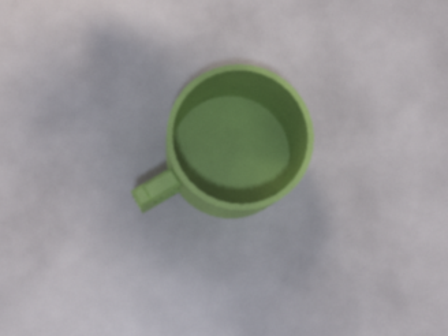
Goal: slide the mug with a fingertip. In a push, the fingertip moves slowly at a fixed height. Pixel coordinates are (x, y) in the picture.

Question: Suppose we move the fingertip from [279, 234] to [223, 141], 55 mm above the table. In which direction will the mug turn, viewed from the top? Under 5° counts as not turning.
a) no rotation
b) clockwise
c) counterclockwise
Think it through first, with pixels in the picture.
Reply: In the picture, it goes mostly up.
The center of mass is at [226, 152]. Projected to the push's height, it's at [228, 146].
The push's line passes through the center of mass.
Pushing up, through the center of mass, slides it with almost no turn.
Answer: a
